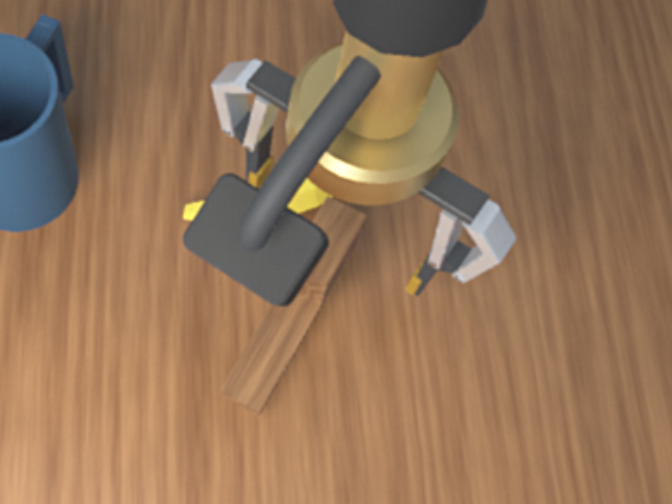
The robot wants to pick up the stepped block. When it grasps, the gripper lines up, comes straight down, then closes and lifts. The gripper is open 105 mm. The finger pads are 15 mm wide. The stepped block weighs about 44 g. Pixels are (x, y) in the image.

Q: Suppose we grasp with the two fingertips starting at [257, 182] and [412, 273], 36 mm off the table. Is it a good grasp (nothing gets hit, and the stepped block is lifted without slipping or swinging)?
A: Yes
